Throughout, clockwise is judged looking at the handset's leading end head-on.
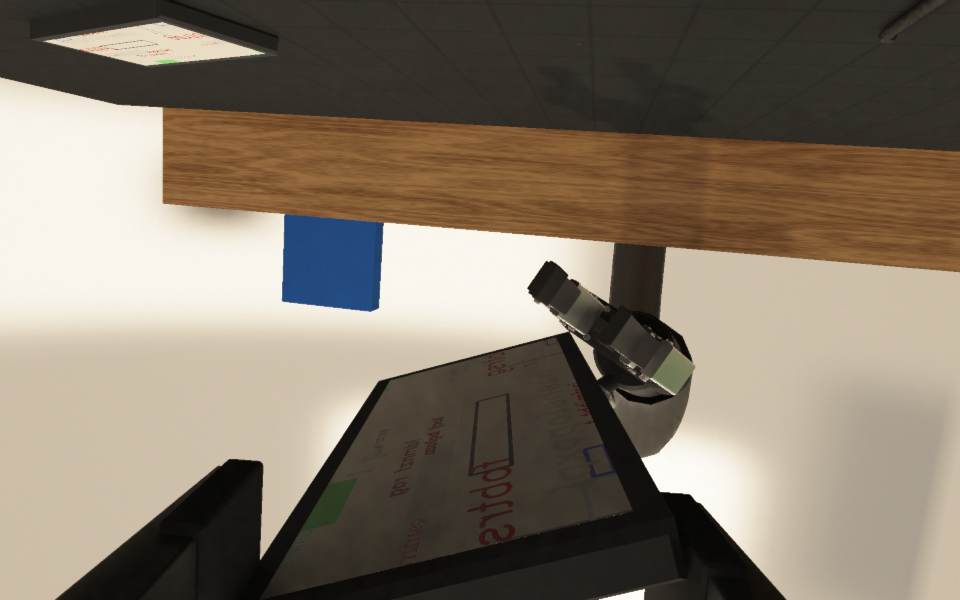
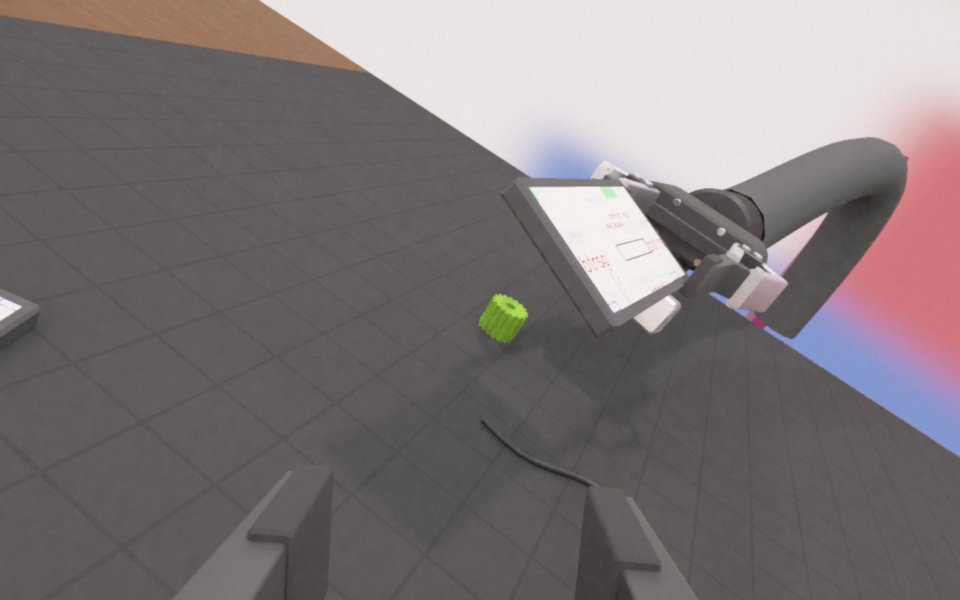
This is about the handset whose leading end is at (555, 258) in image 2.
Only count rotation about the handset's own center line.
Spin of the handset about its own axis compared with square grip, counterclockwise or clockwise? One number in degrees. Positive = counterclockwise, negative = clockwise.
-20

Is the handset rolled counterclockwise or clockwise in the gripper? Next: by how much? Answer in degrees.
Clockwise, 20 degrees
